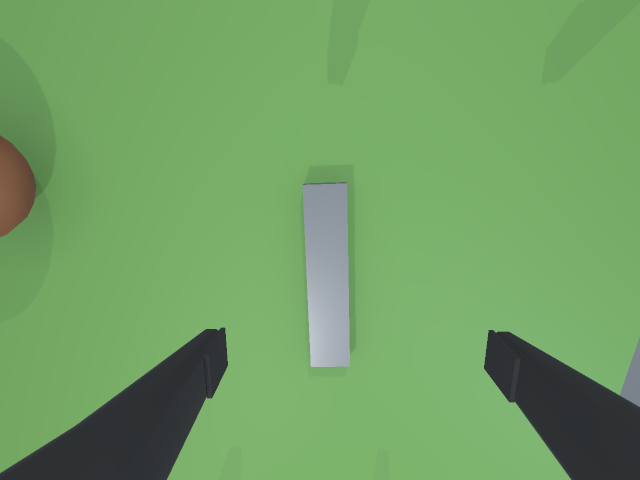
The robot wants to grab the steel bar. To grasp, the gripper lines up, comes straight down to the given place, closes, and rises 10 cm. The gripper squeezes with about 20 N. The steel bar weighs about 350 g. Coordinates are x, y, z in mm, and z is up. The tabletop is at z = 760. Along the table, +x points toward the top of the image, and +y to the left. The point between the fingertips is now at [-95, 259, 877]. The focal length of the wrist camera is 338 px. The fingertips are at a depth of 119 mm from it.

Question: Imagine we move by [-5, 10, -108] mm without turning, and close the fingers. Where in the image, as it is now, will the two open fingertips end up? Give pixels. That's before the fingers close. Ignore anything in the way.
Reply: [259, 266] and [395, 266]

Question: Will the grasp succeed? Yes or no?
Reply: Yes

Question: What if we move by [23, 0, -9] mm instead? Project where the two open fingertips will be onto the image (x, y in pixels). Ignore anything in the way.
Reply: [230, 276] and [481, 277]

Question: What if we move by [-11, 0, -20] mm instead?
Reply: [242, 344] and [460, 346]
